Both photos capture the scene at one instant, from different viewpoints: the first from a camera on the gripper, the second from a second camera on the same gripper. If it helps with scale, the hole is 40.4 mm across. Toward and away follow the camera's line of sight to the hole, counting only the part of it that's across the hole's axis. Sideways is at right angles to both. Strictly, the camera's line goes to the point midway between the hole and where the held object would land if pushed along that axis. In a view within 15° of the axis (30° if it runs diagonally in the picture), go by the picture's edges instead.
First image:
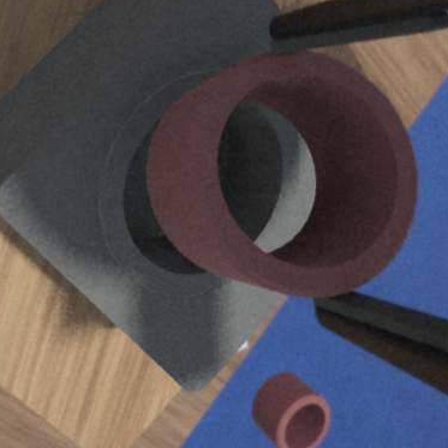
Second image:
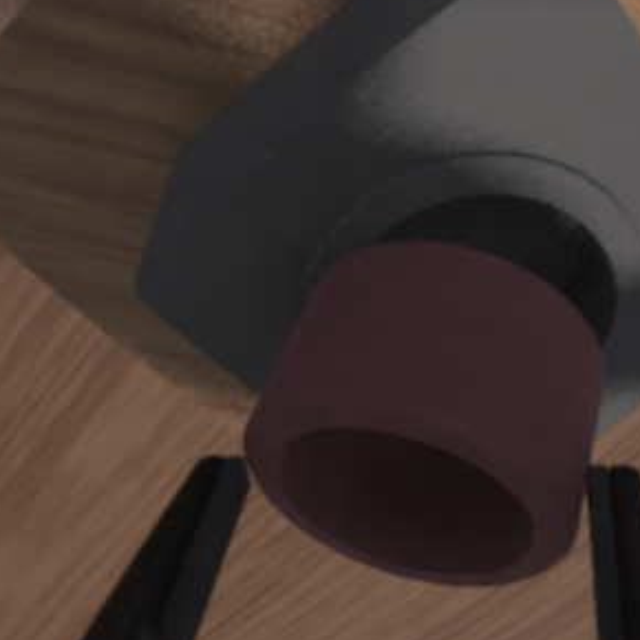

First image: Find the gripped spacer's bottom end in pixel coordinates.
x=243, y=175
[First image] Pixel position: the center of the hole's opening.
x=207, y=186
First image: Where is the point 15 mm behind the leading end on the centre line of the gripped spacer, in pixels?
x=281, y=171
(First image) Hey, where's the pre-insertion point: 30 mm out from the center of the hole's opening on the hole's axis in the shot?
x=312, y=244
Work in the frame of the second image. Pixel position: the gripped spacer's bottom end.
x=452, y=357
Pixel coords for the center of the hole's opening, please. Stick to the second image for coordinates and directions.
x=480, y=320
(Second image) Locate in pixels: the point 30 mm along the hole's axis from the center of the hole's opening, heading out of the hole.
x=523, y=474
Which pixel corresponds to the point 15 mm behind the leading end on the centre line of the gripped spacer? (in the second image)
x=421, y=450
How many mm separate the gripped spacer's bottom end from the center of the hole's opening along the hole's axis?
9.8 mm
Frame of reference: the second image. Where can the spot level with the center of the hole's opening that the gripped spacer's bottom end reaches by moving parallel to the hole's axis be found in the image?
x=443, y=313
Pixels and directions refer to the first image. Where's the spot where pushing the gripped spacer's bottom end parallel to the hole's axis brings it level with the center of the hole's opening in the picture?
x=214, y=161
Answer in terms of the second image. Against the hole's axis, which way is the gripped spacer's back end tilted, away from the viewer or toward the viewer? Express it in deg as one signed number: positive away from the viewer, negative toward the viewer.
6
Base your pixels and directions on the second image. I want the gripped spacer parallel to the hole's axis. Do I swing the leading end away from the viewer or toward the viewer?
Away
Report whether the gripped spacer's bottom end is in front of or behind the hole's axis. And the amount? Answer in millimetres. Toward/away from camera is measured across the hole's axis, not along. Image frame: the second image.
2.7 mm in front
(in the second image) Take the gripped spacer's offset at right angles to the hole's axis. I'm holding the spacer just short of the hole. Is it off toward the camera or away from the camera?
It's off toward the camera.
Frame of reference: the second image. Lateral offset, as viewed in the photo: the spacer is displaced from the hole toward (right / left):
Left
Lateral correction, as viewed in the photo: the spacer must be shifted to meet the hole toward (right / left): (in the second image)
Right
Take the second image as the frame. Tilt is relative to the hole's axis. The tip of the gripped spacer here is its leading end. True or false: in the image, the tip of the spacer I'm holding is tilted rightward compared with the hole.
True
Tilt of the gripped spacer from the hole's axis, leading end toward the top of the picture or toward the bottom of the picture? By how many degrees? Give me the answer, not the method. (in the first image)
13° down
